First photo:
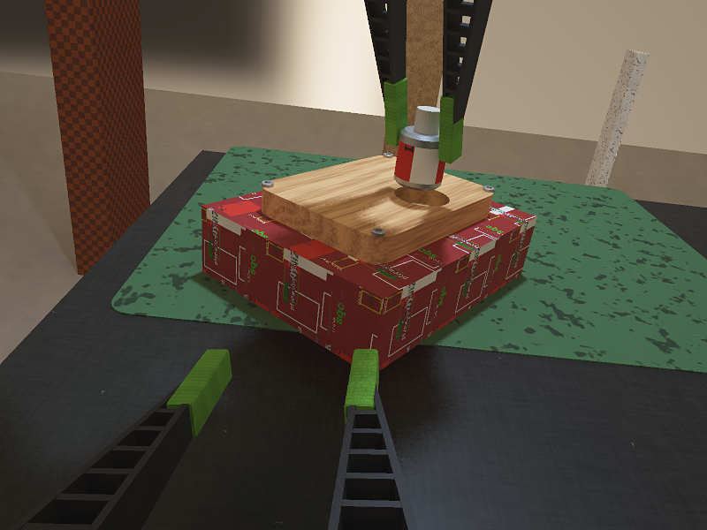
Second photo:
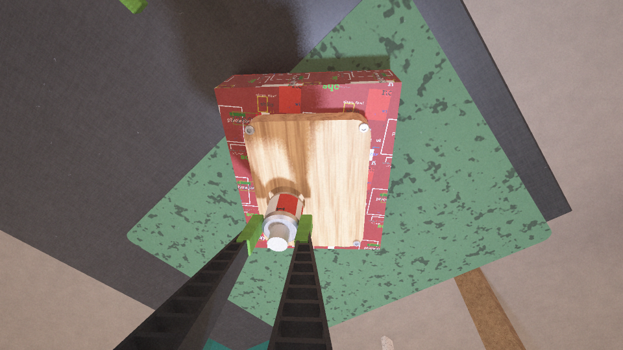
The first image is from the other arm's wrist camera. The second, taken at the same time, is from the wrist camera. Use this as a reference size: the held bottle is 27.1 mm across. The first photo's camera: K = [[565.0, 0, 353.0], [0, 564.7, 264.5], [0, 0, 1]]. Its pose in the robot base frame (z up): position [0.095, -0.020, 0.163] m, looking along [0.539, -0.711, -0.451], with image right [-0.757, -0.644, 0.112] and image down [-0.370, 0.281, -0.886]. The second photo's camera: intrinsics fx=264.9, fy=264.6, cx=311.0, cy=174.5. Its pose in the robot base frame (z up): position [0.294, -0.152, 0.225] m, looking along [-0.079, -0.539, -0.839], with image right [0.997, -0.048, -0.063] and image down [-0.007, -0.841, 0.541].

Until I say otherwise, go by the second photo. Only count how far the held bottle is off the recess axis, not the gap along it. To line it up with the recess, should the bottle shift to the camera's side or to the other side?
the other side
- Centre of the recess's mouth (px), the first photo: [421, 195]
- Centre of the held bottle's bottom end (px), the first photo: [416, 183]
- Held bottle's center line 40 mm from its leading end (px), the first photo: [429, 112]
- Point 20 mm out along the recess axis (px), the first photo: [427, 162]
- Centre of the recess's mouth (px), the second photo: [285, 202]
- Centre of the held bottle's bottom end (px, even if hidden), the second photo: [286, 204]
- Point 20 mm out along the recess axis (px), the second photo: [281, 218]
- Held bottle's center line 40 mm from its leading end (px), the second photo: [278, 242]
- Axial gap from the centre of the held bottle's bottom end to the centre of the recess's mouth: 7.5 mm
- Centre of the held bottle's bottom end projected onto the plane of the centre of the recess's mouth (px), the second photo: [287, 198]
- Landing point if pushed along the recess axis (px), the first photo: [414, 196]
